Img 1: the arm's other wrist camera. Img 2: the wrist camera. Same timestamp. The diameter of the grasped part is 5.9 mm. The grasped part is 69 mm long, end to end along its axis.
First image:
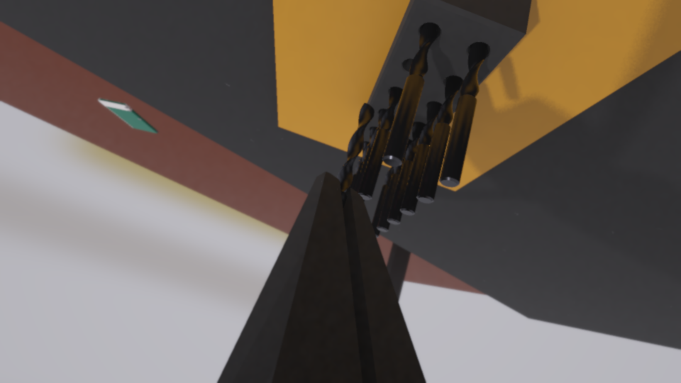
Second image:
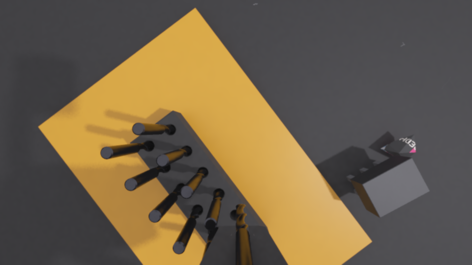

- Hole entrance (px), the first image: (411, 66)
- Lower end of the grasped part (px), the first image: (369, 107)
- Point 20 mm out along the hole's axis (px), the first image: (398, 107)
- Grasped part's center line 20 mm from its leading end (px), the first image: (354, 150)
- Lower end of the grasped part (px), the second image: (240, 206)
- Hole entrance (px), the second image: (235, 215)
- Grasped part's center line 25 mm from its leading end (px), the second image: (241, 222)
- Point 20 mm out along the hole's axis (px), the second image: (235, 227)
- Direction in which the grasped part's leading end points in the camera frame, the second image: [0.00, 0.00, 1.00]
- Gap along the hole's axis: 18.9 mm
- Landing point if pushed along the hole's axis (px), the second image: (240, 197)
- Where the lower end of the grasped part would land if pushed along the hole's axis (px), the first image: (381, 69)
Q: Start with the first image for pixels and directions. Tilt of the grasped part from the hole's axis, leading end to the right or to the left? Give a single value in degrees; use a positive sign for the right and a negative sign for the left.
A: 0.0
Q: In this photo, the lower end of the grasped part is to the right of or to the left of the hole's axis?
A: Left
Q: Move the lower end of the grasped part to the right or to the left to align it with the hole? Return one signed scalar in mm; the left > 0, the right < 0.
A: -10.8
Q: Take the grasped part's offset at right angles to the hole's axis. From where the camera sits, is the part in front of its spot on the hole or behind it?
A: behind
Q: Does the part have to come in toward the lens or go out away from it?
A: in
